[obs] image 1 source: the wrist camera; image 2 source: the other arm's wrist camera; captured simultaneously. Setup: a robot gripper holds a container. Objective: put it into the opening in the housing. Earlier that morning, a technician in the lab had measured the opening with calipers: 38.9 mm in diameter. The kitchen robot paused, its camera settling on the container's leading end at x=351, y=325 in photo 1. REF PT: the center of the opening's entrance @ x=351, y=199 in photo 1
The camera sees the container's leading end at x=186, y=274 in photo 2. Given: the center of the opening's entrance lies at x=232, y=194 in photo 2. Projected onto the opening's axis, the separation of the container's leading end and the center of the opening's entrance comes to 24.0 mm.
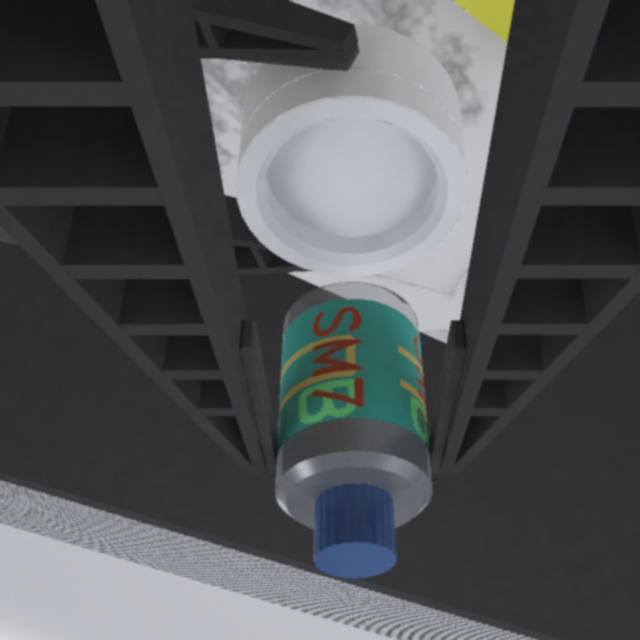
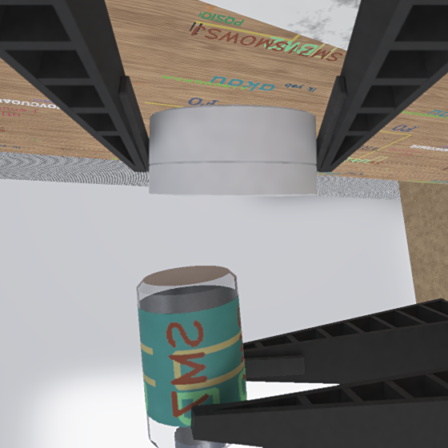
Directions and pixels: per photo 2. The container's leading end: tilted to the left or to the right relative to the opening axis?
left

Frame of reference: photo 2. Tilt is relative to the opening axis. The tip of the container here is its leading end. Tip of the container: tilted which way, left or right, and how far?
5° to the left

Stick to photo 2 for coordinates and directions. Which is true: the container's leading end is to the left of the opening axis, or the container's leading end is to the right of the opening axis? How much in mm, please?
left, 14.1 mm

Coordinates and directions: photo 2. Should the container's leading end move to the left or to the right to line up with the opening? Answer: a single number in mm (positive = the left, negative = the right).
-14.1

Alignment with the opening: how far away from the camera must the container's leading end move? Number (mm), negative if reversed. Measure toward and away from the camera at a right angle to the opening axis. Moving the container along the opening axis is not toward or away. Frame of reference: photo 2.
2.6

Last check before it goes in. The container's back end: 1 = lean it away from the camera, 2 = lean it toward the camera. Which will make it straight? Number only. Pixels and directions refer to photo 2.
2

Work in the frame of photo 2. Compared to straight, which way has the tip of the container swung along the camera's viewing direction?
Toward the camera
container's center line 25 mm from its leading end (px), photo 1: x=352, y=414
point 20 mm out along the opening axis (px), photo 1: x=352, y=267
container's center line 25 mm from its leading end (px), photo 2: x=193, y=358
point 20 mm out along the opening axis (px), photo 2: x=232, y=259
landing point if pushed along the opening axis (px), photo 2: x=187, y=194
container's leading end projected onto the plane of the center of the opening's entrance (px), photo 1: x=350, y=245
